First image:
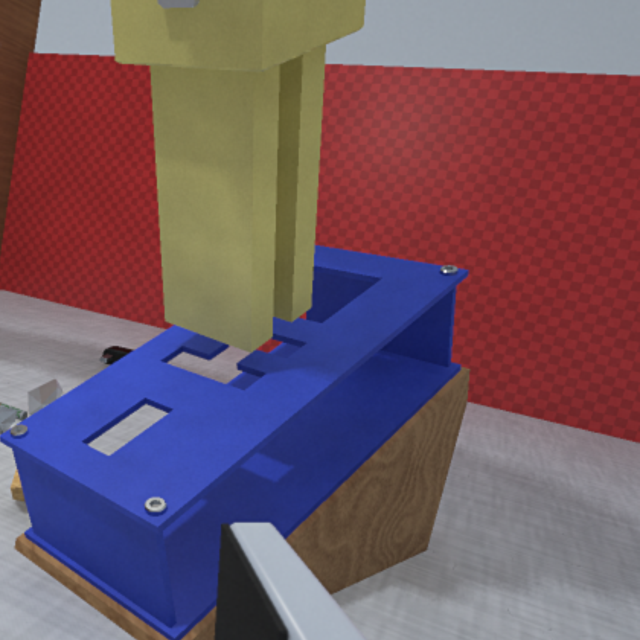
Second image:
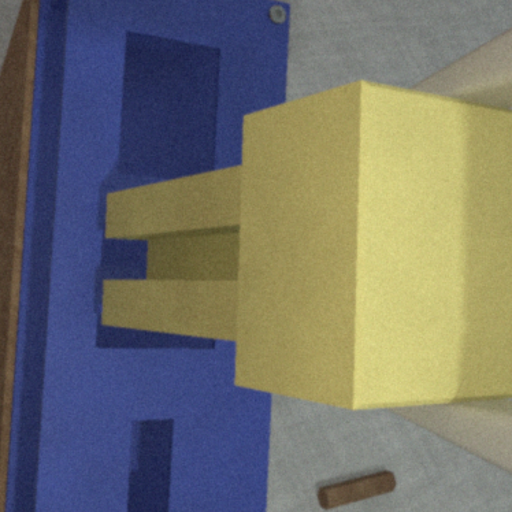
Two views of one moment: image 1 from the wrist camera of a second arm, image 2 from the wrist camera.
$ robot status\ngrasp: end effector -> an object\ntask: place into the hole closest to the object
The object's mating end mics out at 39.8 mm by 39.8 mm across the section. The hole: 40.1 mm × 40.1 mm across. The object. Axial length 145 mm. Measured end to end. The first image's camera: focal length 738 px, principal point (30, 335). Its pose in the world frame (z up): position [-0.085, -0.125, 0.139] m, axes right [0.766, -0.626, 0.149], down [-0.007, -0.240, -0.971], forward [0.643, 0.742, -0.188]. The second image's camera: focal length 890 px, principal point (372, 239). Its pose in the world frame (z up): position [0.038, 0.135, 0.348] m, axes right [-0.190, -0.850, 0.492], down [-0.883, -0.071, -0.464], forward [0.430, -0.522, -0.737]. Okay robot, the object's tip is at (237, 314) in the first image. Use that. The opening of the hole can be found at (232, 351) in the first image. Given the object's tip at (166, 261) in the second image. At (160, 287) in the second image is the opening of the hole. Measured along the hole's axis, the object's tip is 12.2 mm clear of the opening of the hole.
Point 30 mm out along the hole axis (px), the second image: (193, 287)
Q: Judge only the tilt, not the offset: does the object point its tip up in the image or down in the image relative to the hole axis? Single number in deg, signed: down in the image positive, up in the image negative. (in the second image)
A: 0
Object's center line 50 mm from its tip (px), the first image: (237, 194)
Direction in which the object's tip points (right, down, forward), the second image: [-0.59, 0.03, 0.80]
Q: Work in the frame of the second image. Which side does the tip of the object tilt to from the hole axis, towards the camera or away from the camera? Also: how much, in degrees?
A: Towards, 5 degrees
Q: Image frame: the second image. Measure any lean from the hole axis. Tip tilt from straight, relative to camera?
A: 5° toward the camera.
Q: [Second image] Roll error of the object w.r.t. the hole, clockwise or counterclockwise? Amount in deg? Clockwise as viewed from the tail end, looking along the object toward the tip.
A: Counterclockwise, 1 degree
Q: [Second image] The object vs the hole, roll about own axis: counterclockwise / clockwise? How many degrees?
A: Counterclockwise, 1 degree
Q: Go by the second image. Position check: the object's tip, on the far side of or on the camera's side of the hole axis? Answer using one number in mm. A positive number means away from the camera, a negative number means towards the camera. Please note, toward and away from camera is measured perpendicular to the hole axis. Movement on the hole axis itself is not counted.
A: -2.1
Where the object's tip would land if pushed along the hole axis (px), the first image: (239, 341)
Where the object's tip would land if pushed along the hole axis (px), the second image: (154, 262)
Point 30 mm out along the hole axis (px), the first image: (226, 283)
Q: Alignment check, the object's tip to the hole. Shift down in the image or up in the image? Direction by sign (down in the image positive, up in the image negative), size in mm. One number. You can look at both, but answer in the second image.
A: 8.3
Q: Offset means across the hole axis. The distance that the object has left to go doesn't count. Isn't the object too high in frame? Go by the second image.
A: Yes
